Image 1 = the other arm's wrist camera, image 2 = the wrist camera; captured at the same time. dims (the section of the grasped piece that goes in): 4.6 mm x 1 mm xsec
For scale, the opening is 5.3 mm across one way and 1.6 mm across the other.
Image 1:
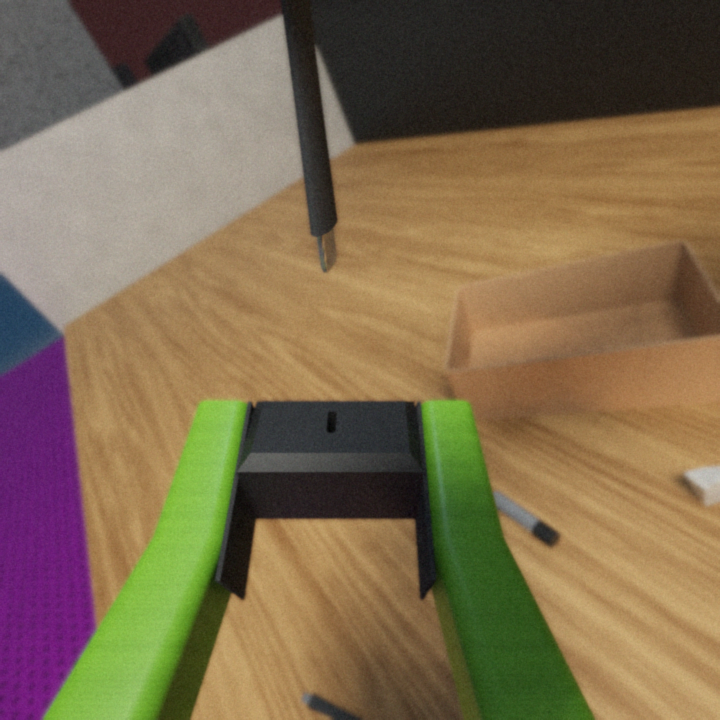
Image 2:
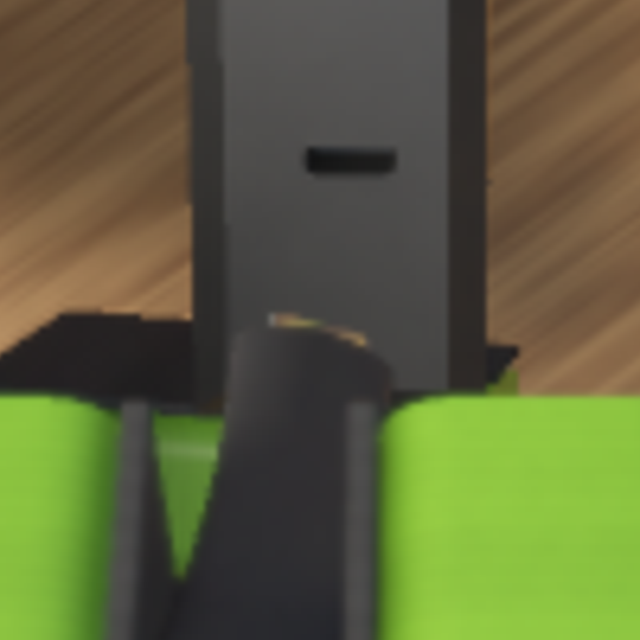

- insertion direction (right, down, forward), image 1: [0.00, 0.78, 0.63]
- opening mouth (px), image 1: x=331, y=421
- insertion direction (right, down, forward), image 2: [0.03, -0.22, 0.97]
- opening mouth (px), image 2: x=350, y=160
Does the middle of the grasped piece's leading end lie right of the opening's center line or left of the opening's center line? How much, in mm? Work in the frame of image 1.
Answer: right, 1.1 mm
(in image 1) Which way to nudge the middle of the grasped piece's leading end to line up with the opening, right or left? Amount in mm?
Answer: left, 1.1 mm
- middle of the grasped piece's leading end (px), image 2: x=319, y=333
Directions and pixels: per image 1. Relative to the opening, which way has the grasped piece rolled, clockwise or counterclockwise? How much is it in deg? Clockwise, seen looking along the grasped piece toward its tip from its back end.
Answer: clockwise, 14.5 deg
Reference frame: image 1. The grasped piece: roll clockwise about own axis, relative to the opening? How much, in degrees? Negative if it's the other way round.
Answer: 14.5
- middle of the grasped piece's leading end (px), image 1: x=329, y=266
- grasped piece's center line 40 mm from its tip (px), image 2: x=263, y=609
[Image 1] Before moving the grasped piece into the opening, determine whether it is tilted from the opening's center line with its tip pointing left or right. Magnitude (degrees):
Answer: right, 3.9 deg
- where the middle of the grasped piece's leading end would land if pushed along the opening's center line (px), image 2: x=352, y=180
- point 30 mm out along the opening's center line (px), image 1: x=321, y=266
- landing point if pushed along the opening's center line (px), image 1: x=338, y=421
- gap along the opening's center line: 29.8 mm
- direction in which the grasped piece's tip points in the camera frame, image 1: [0.07, 0.79, 0.61]
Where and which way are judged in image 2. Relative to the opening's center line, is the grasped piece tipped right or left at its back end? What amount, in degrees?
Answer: right, 1.0 deg
